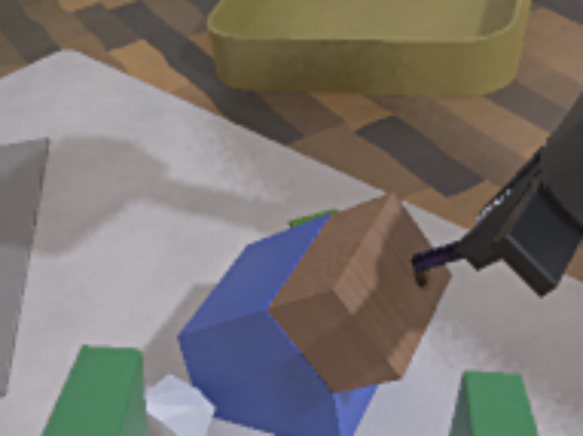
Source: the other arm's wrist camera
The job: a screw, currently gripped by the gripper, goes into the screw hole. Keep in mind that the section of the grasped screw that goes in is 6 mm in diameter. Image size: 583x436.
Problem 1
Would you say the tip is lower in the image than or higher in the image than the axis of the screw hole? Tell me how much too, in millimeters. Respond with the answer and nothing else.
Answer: Higher, 5 mm
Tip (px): [416, 263]
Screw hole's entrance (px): [423, 276]
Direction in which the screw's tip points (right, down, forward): [-0.73, 0.26, 0.63]
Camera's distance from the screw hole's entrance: 28.3 cm
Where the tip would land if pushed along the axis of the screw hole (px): [416, 263]
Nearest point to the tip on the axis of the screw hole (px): [423, 276]
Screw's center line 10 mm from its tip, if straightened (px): [442, 255]
